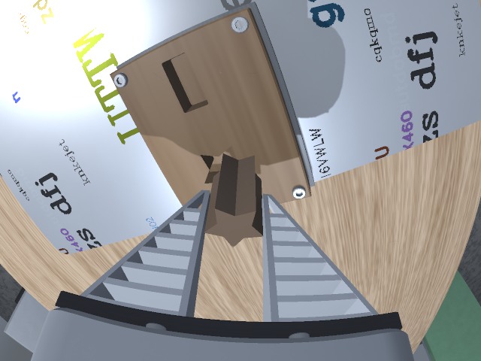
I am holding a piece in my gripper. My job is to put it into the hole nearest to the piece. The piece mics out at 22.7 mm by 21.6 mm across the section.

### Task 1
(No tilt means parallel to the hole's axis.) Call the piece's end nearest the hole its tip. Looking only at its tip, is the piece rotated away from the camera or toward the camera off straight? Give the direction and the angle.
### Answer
Toward the camera, 3°
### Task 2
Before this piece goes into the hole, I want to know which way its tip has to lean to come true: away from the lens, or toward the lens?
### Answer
Away from the lens
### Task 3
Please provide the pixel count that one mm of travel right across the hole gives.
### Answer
2.1
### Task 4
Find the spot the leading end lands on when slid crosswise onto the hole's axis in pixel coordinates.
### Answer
x=223, y=174
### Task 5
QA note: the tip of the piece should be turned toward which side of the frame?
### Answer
Right
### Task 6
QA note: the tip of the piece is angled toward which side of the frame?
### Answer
Left
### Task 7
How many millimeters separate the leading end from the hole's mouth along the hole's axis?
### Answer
4 mm
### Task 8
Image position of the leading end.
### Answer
x=237, y=171
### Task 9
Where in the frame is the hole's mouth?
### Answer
x=225, y=170
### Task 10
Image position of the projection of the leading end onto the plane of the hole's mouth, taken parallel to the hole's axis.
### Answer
x=238, y=166
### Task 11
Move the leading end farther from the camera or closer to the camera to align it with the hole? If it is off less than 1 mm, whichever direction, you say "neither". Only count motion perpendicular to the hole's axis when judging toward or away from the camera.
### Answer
farther
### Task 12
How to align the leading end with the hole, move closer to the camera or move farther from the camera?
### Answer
farther
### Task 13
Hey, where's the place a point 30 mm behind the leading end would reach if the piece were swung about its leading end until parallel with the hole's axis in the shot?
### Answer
x=227, y=214
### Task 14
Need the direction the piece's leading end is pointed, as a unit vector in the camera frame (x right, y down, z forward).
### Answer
[0.04, -0.60, 0.80]
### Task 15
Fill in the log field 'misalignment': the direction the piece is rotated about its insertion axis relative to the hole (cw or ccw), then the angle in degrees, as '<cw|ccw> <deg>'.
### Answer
cw 25
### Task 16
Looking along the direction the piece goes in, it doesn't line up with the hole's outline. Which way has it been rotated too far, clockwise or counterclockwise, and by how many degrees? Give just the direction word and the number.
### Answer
clockwise 25
